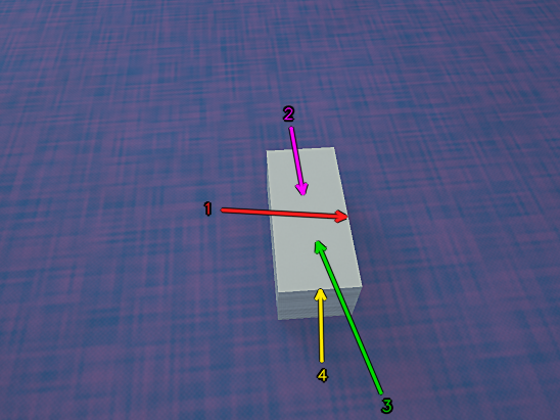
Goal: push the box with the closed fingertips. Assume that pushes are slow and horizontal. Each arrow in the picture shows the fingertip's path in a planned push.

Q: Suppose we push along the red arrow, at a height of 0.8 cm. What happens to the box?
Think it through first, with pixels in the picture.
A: The push goes from (222, 210) to (345, 216).
In the picture, it goes mostly right.
The center of mass is at (307, 229). Projected to the push's height, it's at (306, 235).
The push's line passes above the center of mass.
Pushing right, above the center of mass, turns it clockwise.
Answer: It slides, and turns clockwise by about 60° (seen from above).
